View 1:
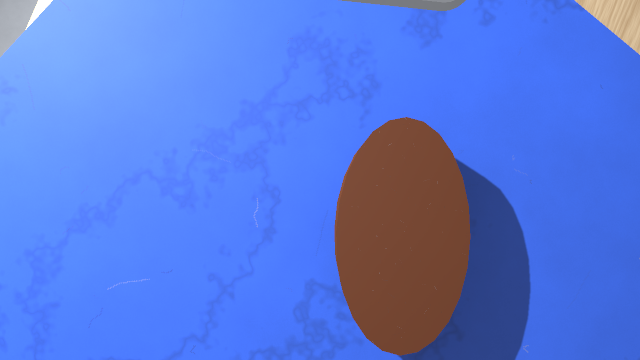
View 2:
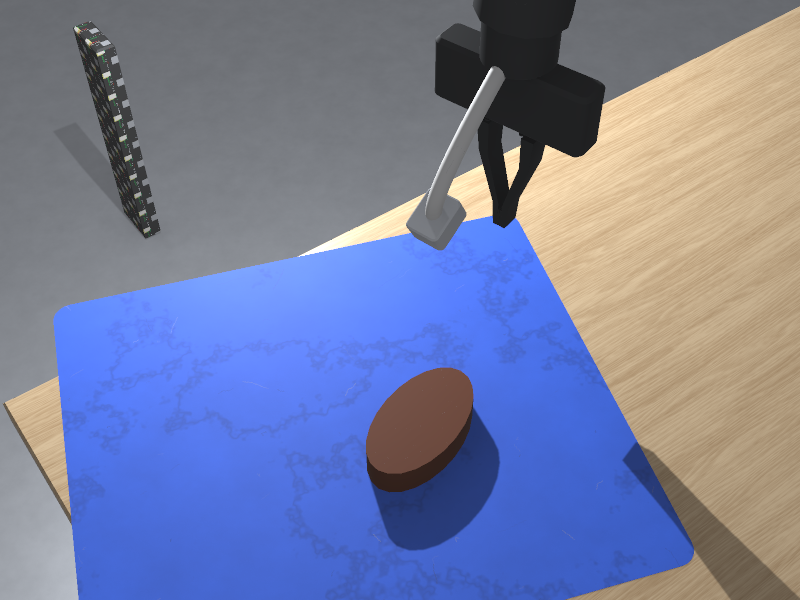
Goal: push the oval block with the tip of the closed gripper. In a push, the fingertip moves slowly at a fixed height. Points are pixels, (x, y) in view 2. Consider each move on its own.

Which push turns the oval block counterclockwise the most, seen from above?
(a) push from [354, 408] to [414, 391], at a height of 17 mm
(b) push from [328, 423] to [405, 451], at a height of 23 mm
(b)

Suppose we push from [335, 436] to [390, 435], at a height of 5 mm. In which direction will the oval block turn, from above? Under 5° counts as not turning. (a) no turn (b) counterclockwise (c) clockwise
a

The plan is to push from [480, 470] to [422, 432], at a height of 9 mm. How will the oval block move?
It slides along with almost no turn.
